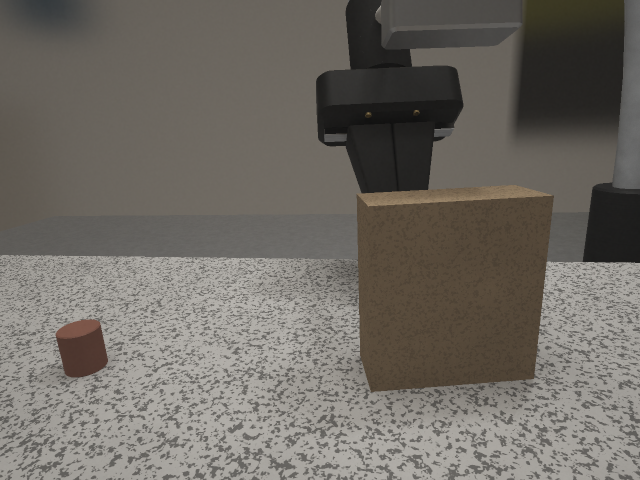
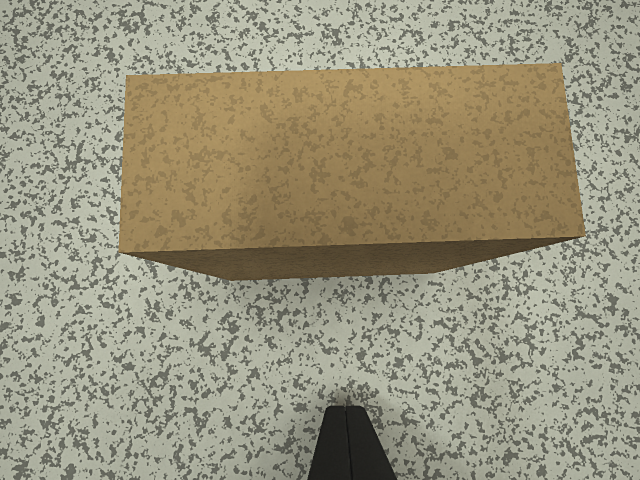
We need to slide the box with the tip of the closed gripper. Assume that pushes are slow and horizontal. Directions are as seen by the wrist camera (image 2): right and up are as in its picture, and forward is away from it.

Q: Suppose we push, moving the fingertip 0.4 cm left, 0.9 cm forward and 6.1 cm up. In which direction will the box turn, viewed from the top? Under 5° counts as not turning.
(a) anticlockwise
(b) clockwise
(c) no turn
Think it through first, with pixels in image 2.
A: The push goes from (344, 411) to (333, 236).
In image 2, it goes mostly up.
The center of mass is at (336, 211). Projected to the push's height, it's at (332, 229).
The push's line passes through the center of mass.
Pushing up, through the center of mass, slides it with almost no turn.
Answer: c

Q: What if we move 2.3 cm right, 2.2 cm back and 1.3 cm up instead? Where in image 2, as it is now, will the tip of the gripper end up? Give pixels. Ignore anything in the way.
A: (427, 400)
